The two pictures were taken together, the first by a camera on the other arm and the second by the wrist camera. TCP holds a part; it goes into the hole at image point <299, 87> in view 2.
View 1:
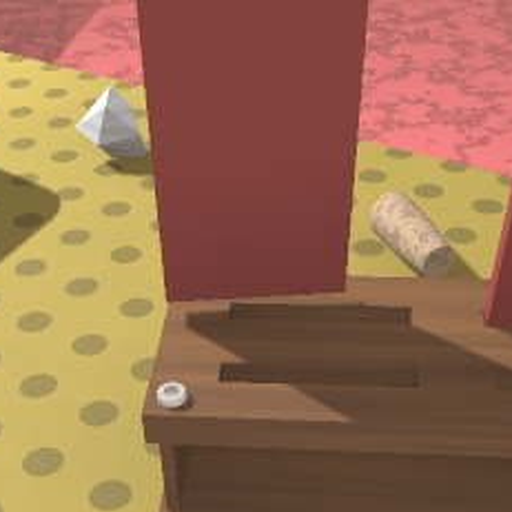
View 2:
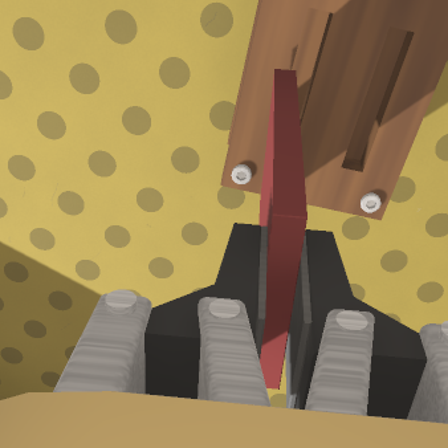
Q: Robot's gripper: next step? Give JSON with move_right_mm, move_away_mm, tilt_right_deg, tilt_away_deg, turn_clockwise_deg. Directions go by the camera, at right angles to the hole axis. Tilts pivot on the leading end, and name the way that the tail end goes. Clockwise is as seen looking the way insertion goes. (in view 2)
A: {"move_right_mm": 6.9, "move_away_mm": -13.4, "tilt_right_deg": 0, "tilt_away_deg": 0, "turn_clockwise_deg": 8}
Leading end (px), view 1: (254,290)
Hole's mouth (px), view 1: (320,313)
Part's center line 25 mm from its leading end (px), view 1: (253,182)
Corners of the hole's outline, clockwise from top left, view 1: (230,302), (411,307), (413,324), (228,319)
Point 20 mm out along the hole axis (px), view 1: (324,230)
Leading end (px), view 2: (276,139)
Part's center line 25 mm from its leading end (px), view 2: (276,177)
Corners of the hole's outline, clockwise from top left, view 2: (308,7), (333,13), (291,156), (269,151)
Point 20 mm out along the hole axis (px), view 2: (301,112)
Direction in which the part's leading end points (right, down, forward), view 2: [0.08, -0.59, 0.80]
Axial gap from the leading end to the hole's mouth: 4 mm
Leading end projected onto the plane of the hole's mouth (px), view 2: (276,134)
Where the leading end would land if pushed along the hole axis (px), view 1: (254,305)
